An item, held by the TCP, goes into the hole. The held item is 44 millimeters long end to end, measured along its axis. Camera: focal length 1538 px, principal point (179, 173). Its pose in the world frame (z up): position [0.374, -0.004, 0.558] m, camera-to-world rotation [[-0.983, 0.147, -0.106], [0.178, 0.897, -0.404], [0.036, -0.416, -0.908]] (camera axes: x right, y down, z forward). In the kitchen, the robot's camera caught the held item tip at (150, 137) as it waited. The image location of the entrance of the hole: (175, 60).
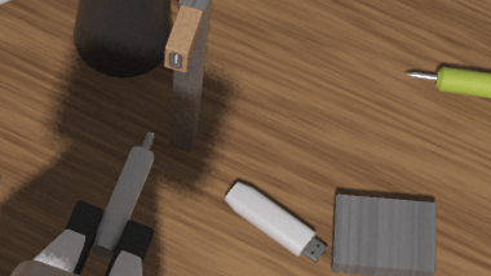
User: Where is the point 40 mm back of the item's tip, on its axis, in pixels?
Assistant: (106, 241)

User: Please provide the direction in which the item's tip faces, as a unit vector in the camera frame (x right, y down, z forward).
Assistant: [0.34, -0.83, 0.44]

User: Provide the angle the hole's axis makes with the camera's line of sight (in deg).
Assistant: 62 degrees

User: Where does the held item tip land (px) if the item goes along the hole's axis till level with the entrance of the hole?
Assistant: (178, 59)

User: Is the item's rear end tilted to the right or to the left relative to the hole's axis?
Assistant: left

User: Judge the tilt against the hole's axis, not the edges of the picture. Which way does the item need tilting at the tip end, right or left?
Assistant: Left

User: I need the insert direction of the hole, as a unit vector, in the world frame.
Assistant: [-0.46, -0.89, 0.00]

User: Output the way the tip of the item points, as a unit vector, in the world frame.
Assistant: [-0.50, -0.86, -0.04]

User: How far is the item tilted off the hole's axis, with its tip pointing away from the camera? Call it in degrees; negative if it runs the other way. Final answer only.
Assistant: 2

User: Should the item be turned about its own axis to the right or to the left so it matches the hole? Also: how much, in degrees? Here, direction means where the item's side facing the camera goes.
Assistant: left, 5 degrees

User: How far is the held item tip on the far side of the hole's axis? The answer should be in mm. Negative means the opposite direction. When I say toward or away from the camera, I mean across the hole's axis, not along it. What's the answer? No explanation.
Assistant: -1.1

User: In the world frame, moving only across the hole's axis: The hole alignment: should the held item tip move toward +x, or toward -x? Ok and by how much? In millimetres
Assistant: +x, 0.7 mm
